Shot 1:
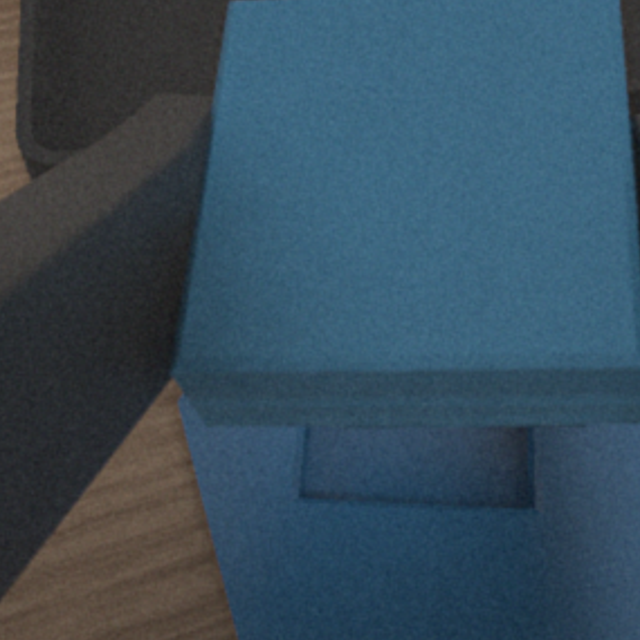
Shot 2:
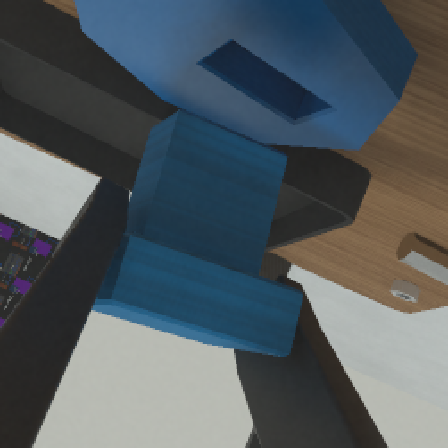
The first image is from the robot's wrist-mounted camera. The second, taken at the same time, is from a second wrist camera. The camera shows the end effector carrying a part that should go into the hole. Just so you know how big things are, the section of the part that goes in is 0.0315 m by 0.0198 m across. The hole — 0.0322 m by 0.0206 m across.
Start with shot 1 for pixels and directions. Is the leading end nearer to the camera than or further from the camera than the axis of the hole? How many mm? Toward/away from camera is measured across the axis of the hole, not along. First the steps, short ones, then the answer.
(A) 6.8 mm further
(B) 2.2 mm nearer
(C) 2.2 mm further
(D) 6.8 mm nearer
Shot 1: leading end at (461, 355), hole at (419, 426)
Shot 2: leading end at (219, 138), hole at (265, 86)
Let g be the gap along the axis, d the offset away from shot 1's camera, and s the offset to the right in shot 1
s ≈ 4.9 mm
In shot 1 it looks 9.1 mm out along the axis: 0.39 g + 0.92 d - 0.03 s = 9.1
In shot 2 it looks 17.0 mm out along the axis: 0.91 g + 0.39 d - 0.16 s = 17.0
Solving: g = 18.6 mm, d = 2.2 mm
So: C
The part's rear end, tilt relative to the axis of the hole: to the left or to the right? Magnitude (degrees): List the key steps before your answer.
Leading end at (461, 355)
50 mm back along its center line: (412, 159)
If it were straight, that would be at (482, 136)
The difference has a component of 68.7 px to the left
At about 9.82 px/mm, that's 68.7 / 9.82 = 7.0 mm
Its rear end leans asin(7.0 / 50) = 8° that way, so its leading end points to the right
So: Left, 8°
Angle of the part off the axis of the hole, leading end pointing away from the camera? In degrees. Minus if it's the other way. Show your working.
If it were straight, the part would be seen about 26° from end-on
It's seen about 23° from end-on
Its rear end leans 26 - 23 = 3° nearer to the camera, so its leading end points further from the camera
So: 3
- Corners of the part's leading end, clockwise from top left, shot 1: (355, 295), (570, 291), (575, 420), (347, 422)
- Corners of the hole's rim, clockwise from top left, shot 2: (200, 64), (232, 42), (333, 109), (292, 123)
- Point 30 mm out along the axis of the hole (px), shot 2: (220, 184)
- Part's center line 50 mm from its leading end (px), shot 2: (167, 325)
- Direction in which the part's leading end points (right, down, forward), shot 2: [0.26, -0.94, 0.22]
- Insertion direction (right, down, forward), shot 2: [0.40, -0.89, 0.22]
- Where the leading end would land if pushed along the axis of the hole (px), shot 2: (246, 78)
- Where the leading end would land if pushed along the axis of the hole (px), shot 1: (455, 414)
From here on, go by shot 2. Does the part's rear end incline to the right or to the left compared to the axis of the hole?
Right
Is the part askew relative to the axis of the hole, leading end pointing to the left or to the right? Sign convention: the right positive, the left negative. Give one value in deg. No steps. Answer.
-9
